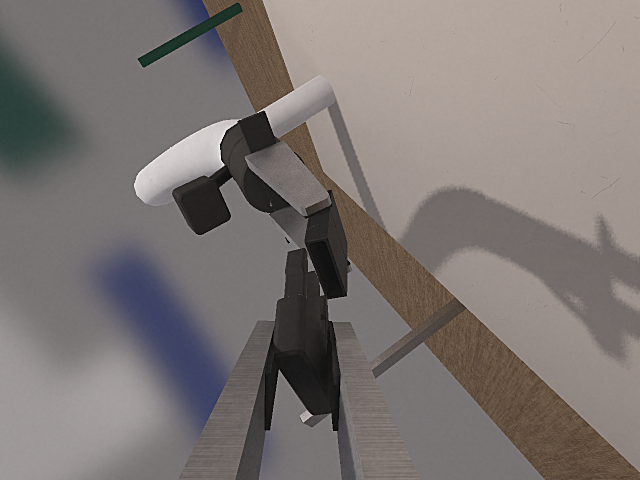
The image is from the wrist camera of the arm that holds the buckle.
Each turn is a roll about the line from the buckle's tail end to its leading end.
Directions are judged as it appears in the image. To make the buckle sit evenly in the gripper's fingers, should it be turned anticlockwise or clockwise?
Clockwise
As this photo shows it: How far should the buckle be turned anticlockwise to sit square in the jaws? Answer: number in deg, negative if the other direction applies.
-19
